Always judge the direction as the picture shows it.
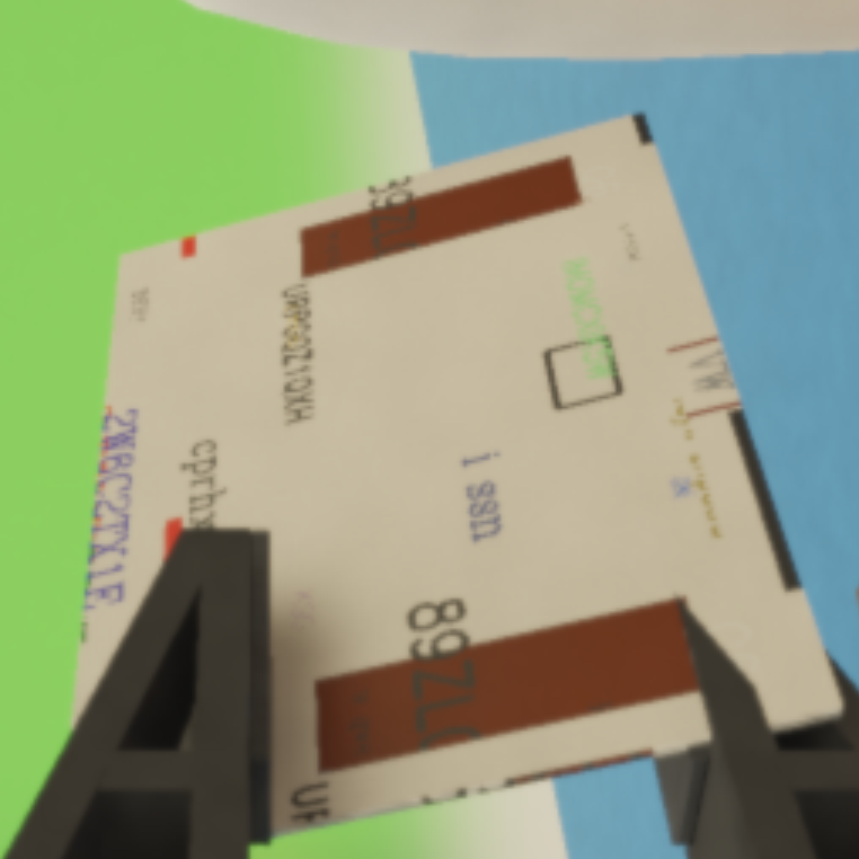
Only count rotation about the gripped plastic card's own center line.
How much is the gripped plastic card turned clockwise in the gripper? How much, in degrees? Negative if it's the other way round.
-17
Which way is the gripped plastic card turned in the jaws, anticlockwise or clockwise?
anticlockwise
